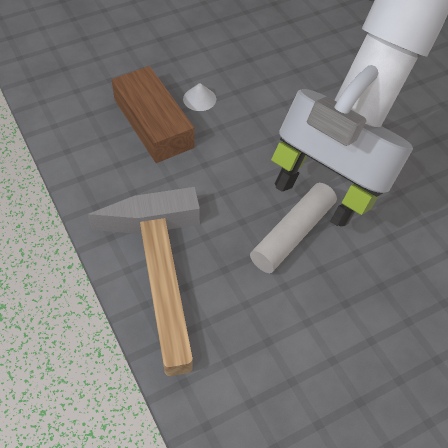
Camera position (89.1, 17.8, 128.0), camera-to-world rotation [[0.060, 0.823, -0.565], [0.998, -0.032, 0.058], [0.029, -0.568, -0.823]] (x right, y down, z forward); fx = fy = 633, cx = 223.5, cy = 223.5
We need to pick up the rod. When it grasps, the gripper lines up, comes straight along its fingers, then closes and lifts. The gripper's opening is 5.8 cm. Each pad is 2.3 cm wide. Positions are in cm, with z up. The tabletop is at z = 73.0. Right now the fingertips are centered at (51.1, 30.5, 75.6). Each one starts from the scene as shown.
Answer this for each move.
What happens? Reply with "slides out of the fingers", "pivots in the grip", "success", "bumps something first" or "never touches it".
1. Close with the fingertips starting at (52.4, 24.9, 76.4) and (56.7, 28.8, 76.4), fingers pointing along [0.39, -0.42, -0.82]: slides out of the fingers
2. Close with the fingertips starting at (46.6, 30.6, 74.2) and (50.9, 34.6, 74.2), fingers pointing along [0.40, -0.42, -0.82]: success
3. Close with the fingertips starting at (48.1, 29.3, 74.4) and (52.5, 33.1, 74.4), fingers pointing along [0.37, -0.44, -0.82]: success
